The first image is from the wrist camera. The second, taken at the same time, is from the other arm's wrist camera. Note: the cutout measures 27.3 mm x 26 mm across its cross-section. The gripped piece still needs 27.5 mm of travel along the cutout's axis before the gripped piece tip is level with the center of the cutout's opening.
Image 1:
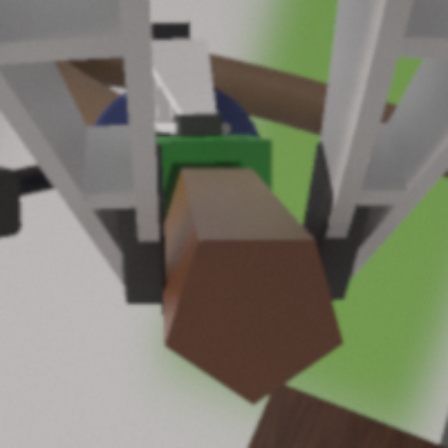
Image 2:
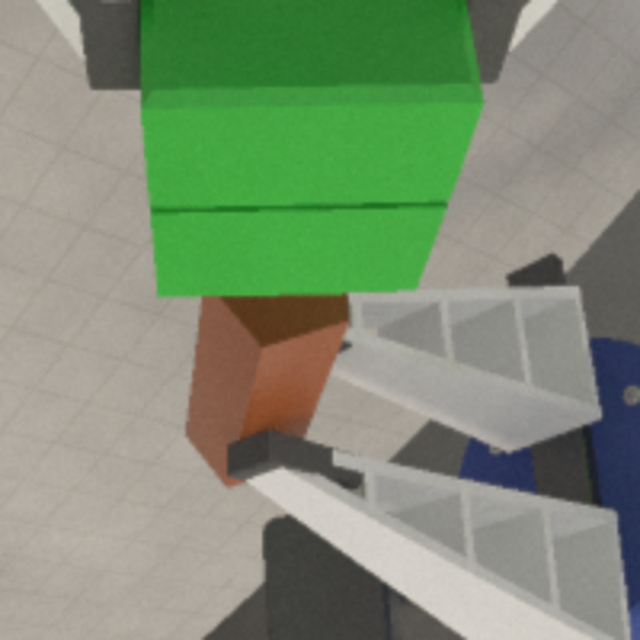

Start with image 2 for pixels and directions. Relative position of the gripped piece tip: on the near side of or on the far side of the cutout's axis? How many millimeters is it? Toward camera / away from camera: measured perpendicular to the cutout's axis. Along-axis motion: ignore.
Near side, 0.6 mm
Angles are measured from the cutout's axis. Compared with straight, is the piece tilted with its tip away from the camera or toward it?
It's tilted with its tip away from the camera.
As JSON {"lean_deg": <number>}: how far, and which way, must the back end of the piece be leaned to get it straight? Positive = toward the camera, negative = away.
{"lean_deg": -3}
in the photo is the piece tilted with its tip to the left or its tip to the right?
right
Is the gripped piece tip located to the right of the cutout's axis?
Yes
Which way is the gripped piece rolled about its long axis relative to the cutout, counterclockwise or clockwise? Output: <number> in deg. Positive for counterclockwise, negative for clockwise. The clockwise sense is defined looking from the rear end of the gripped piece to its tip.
-1
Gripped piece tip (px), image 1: (217, 216)
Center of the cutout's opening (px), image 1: (207, 209)
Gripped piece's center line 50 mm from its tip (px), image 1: (240, 276)
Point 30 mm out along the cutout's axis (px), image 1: (223, 225)
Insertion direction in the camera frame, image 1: [0.01, -0.32, 0.95]
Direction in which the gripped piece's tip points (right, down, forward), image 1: [0.05, -0.37, 0.93]
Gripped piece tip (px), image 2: (283, 278)
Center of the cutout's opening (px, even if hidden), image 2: (281, 185)
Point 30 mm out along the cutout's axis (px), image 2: (271, 280)
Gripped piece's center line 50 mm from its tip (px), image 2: (253, 399)
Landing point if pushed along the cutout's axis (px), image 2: (294, 191)
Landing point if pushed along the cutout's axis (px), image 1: (204, 202)
